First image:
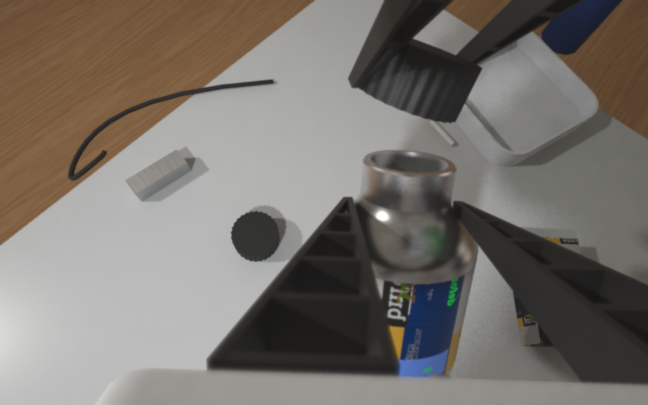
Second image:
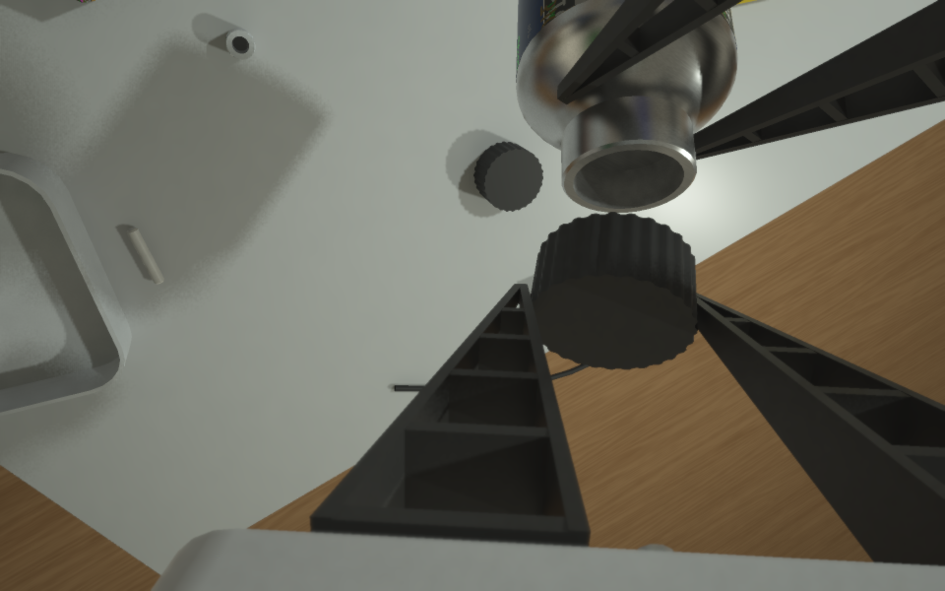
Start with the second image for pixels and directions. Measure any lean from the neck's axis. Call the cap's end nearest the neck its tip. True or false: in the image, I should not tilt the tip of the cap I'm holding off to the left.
False
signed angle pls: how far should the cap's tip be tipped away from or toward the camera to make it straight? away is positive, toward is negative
-17°
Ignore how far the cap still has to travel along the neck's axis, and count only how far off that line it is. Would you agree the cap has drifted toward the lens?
No
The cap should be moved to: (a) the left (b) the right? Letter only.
b
